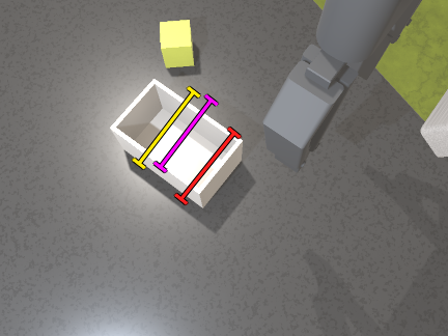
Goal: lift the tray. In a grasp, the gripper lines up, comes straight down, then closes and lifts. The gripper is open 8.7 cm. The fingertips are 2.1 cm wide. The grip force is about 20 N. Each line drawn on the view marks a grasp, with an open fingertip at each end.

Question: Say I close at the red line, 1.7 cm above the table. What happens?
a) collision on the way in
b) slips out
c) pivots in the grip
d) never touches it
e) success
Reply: e
